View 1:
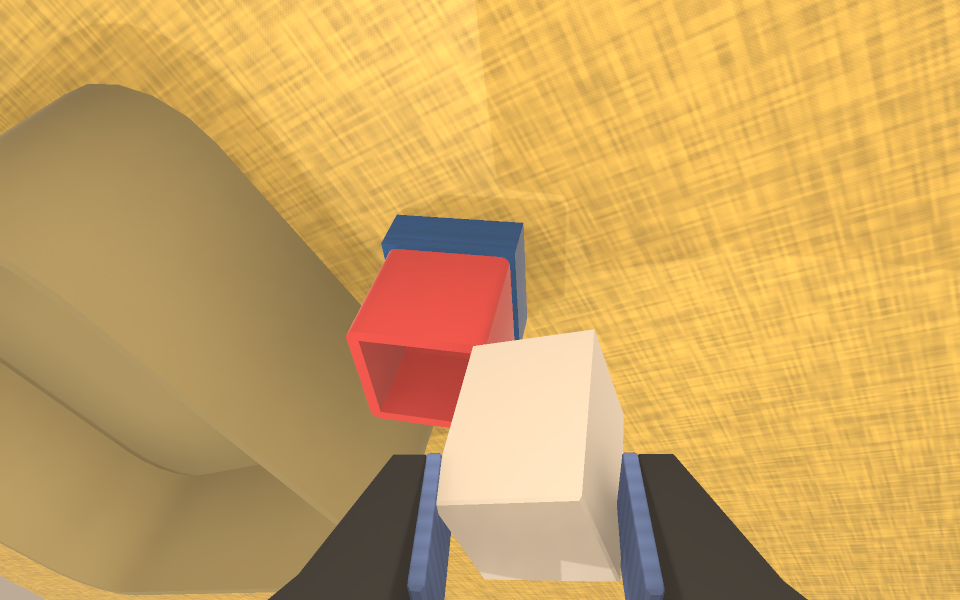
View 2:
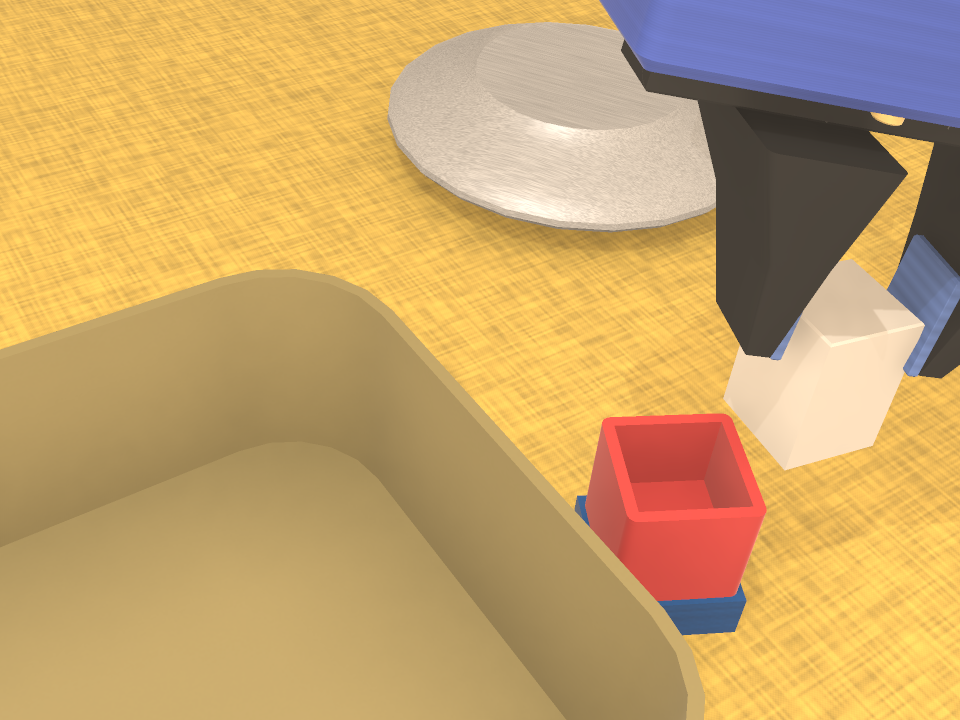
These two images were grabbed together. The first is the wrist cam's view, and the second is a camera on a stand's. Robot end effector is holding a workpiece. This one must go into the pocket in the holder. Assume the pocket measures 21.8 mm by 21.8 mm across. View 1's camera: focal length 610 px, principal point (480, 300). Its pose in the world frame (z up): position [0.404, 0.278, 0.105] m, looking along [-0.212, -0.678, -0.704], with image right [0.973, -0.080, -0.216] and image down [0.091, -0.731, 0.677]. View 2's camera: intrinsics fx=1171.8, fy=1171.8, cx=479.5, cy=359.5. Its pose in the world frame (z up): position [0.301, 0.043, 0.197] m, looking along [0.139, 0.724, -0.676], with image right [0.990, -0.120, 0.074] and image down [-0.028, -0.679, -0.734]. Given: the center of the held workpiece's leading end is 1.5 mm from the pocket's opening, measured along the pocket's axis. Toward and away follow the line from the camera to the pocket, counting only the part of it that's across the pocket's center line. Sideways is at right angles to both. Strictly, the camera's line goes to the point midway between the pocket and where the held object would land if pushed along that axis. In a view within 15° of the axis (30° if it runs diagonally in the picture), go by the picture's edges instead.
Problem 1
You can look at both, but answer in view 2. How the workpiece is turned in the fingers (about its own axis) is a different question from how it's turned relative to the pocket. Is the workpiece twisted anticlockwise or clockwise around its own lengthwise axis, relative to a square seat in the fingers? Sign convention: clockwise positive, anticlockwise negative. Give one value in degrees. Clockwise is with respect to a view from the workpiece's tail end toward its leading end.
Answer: -17

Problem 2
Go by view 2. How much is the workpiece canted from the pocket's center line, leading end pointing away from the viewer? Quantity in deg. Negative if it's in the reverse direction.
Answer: -3

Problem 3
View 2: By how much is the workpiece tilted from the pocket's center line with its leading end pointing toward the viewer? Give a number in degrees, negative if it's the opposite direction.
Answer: 3

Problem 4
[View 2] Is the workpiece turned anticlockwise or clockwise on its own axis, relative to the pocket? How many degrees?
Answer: anticlockwise, 17°

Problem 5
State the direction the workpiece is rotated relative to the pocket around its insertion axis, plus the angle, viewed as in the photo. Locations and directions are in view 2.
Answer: counterclockwise, 17°

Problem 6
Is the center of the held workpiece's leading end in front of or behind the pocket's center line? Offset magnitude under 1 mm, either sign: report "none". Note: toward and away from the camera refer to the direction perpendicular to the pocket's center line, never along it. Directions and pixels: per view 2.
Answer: behind

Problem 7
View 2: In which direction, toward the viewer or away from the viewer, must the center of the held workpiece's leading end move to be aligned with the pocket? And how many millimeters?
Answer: toward, 19 mm

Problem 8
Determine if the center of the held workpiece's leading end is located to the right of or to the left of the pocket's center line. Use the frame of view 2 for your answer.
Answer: right
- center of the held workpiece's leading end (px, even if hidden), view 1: (550, 379)
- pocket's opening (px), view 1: (422, 385)
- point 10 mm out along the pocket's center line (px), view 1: (407, 427)
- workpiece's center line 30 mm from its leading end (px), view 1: (527, 539)
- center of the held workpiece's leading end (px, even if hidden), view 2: (796, 423)
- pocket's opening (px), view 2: (681, 464)
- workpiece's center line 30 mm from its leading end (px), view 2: (841, 302)
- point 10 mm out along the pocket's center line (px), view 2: (692, 428)
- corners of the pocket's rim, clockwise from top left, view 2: (614, 425), (721, 421), (753, 506), (638, 512)
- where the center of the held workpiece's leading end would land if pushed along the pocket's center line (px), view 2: (794, 428)
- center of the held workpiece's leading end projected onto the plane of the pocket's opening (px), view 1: (551, 372)
